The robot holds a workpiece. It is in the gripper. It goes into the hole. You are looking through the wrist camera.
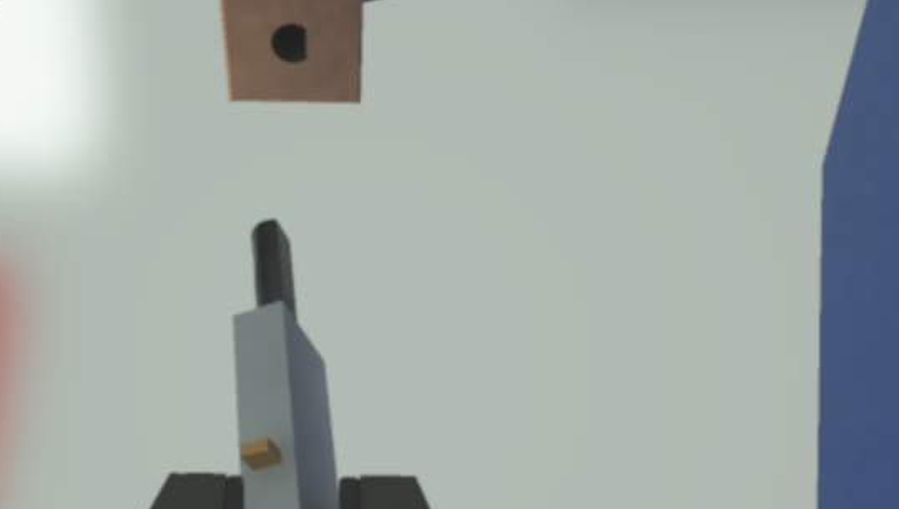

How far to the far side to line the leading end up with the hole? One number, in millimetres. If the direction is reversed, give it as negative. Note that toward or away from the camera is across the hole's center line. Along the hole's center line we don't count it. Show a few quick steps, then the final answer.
Leading end at (272, 232), hole at (292, 43)
Gap along the axis ≈ 26.7 mm
Pushed straight in, it lands at (287, 67)
Its miss has a component of 24.3 px to the far side
Scale that way ≈ 8.69 px/mm
Offset = 24.3 / 8.69 = 2.8 mm
Answer: -2.8
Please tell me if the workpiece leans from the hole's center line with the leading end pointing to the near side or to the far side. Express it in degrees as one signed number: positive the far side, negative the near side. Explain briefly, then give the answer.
If it were straight, the workpiece would be seen about 40° from end-on
It's seen about 49° from end-on
Its tail end leans 49 - 40 = 9° to the far side, so its leading end points to the near side
Answer: -9
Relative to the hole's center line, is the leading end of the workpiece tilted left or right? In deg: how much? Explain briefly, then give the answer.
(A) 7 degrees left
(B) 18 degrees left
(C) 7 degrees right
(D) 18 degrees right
Leading end at (272, 232)
20 mm back along its center line: (288, 432)
If it were straight, that would be at (255, 410)
The difference has a component of 34.4 px right
At about 13.52 px/mm, that's 34.4 / 13.52 = 2.5 mm
Its tail end leans asin(2.5 / 20) = 7° that way, so its leading end points left
Answer: A
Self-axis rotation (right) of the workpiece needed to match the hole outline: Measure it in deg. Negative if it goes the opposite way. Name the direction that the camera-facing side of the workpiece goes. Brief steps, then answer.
Across its leading end, its midline runs from (256, 237) to (287, 227)
Matched to the hole, that would run from (255, 233) to (288, 231)
So it's rolled about 20° left
Answer: 20
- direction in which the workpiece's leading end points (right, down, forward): [-0.11, -0.83, 0.55]
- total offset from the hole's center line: 2.8 mm
